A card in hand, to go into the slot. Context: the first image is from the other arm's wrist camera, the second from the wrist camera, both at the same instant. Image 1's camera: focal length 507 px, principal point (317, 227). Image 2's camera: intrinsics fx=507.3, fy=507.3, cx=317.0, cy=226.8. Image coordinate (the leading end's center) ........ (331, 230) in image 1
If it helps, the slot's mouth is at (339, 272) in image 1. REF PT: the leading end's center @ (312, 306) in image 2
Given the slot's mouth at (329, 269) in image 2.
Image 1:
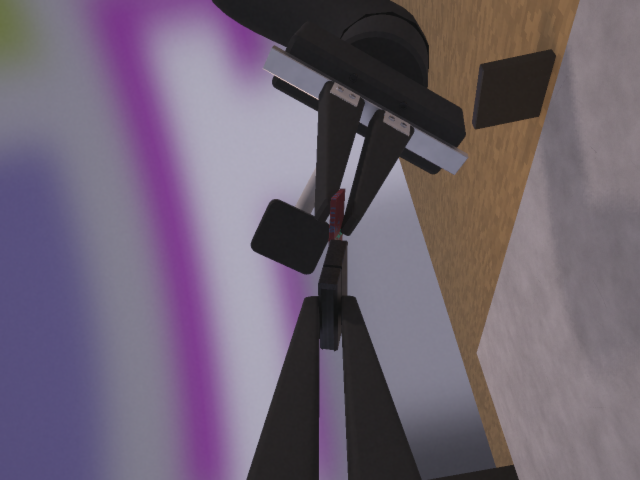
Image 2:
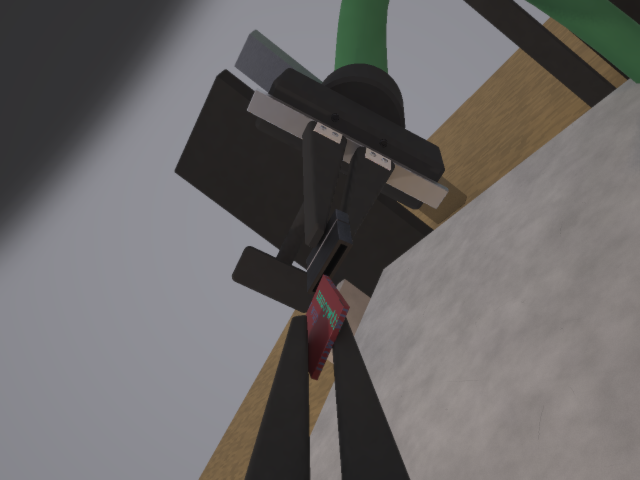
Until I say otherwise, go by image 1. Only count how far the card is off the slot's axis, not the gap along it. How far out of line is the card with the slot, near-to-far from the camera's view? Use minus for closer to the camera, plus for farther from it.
-2.8 mm

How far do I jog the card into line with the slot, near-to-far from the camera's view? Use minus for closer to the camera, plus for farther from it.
+2.8 mm

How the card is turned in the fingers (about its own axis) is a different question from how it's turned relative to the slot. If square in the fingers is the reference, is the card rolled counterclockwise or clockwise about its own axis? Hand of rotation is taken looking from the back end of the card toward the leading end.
Clockwise

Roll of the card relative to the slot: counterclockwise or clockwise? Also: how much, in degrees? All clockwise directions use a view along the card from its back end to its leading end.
0°

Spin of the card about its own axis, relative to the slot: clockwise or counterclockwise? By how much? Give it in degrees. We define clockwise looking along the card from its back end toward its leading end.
0°

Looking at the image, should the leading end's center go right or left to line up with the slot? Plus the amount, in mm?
Right, 6.4 mm

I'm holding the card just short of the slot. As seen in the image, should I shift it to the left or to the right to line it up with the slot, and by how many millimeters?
To the right, 6.4 mm

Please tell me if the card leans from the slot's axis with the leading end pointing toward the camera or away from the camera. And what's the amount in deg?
Toward, 22°

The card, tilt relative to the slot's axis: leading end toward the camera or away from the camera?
Toward
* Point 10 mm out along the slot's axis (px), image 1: (343, 255)
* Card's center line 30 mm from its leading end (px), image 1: (341, 216)
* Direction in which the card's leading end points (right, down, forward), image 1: [-0.16, 0.20, -0.97]
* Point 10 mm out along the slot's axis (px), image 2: (330, 285)
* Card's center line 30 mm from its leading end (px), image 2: (329, 340)
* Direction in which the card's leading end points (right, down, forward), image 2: [-0.17, -0.19, 0.97]
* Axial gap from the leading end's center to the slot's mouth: 20.0 mm
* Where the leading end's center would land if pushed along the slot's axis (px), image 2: (311, 272)
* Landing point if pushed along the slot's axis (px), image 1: (322, 262)
